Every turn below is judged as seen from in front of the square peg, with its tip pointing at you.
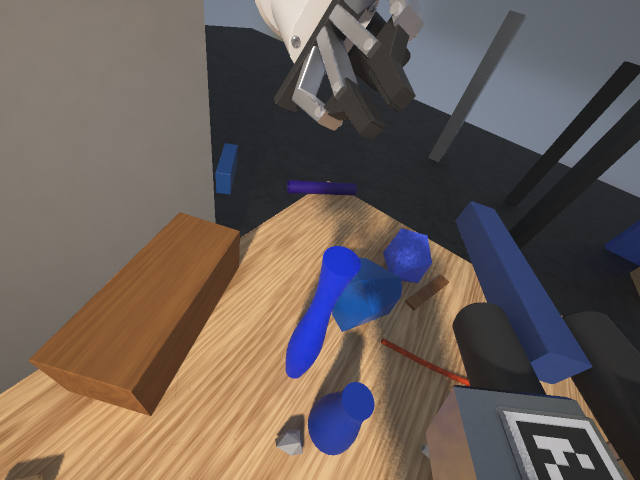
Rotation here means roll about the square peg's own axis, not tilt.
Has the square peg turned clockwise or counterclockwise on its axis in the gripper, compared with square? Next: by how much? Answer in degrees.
18° counterclockwise

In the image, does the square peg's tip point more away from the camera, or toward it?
away
